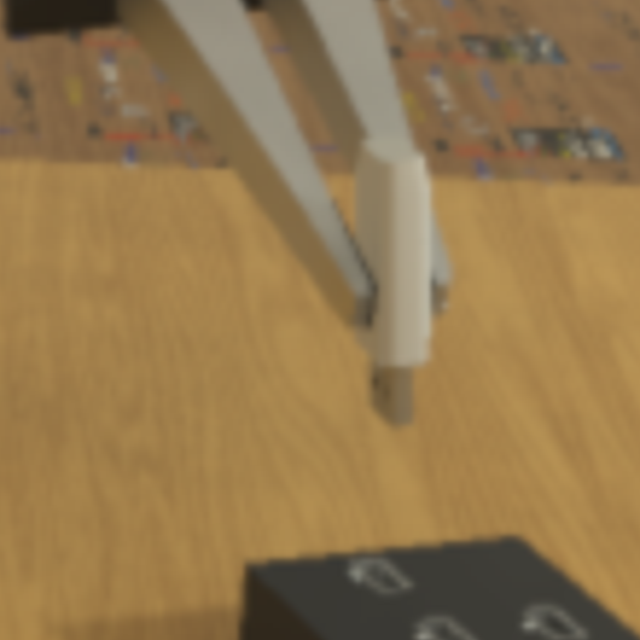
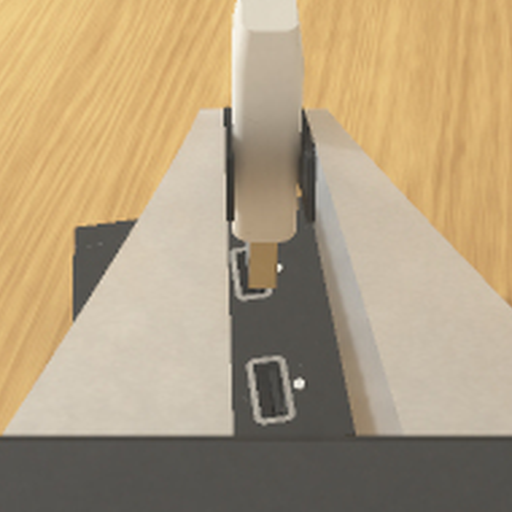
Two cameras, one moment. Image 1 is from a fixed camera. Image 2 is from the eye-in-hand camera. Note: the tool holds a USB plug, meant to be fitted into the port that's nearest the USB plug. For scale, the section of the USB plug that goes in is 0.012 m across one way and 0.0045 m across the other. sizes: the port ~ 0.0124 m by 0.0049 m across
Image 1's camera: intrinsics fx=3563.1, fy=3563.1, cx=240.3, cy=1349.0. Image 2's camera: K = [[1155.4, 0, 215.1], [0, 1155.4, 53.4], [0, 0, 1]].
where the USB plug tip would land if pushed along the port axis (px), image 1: [376, 574]
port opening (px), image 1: [380, 574]
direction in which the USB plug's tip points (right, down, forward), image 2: [0.00, 0.83, 0.55]
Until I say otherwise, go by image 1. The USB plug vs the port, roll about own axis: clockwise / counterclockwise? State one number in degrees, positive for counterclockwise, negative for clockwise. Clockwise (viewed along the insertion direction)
-5
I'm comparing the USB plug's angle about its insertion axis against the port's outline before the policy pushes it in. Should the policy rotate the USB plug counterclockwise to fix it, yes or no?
Yes.
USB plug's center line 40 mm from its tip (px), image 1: [392, 198]
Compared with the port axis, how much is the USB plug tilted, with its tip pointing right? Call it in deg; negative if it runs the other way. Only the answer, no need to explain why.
5
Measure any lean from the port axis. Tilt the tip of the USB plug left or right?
Left
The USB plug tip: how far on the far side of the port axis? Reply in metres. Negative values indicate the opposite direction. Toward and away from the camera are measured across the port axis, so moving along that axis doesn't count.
0.0001
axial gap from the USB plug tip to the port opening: 0.0309 m
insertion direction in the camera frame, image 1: [-0.07, 0.82, 0.56]
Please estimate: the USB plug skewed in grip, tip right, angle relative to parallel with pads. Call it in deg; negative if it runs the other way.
0
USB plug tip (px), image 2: [260, 262]
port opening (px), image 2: [270, 389]
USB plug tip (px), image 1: [391, 415]
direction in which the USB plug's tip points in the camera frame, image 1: [0.02, 0.80, 0.59]
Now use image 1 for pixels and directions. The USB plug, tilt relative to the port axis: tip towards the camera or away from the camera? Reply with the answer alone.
away
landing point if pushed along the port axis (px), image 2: [274, 390]
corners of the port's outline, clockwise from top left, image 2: [252, 364], [279, 360], [289, 415], [261, 419]
